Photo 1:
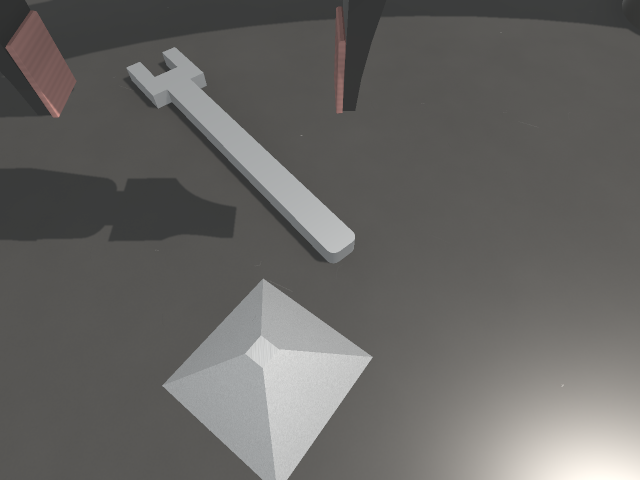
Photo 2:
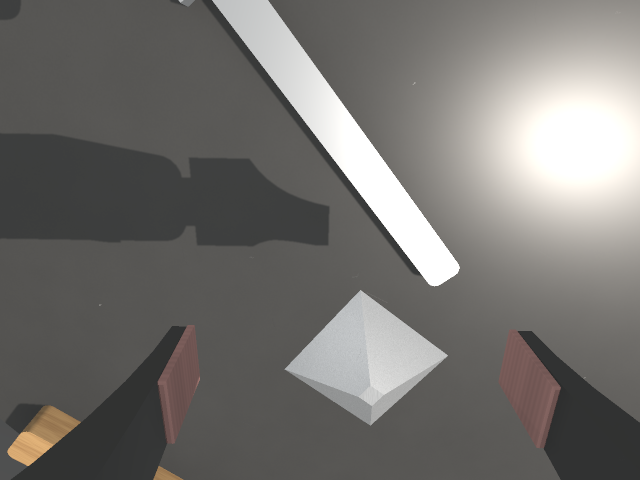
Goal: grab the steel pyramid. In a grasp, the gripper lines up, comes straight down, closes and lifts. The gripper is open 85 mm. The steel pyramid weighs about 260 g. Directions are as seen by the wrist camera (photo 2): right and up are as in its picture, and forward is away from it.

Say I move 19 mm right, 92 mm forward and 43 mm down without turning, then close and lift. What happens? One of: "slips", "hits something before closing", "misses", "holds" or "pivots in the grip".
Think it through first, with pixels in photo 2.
Open fingertips: (289, 388) and (460, 391)
Their height above the table: 10 mm
Way in: clear.
The fingers overlap it by 14 mm from their tips.
They meet a corner or a slope.
That's too steep for friction to hold.
Answer: slips

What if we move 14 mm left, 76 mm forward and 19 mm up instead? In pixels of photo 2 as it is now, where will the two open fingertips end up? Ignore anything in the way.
(214, 267) and (399, 269)

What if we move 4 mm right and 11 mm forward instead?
(220, 342) and (499, 345)

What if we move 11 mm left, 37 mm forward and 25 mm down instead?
(198, 392) and (429, 395)
